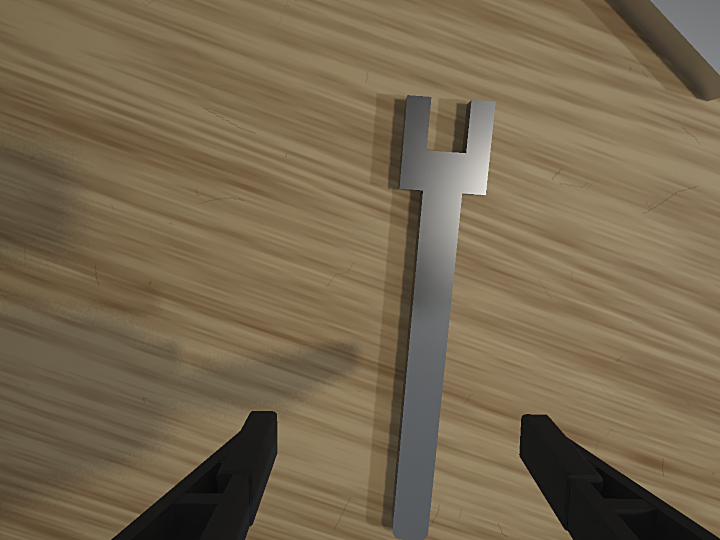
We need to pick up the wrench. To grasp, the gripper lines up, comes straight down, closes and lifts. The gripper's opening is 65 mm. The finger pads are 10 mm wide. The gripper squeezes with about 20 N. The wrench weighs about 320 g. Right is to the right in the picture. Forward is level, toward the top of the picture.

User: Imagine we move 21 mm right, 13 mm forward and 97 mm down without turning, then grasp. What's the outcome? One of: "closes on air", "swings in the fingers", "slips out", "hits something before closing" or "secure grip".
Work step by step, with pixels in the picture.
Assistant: Open fingertips: [359, 310] and [500, 311]
Their height above the table: 7 mm
Way in: clear.
The fingers overlap it by 4 mm from their tips.
Width at the pads: 17 mm
Once gripped, the pads press on it head-on.
Weight: about 320 g
Center of mass: [429, 310], 0 mm horizontally from the middle of where it's gripped
The pads can hold that.
Answer: secure grip

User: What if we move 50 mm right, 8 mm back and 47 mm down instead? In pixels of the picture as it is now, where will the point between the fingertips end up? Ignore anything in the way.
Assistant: [526, 396]

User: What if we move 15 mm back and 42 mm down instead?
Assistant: [389, 419]
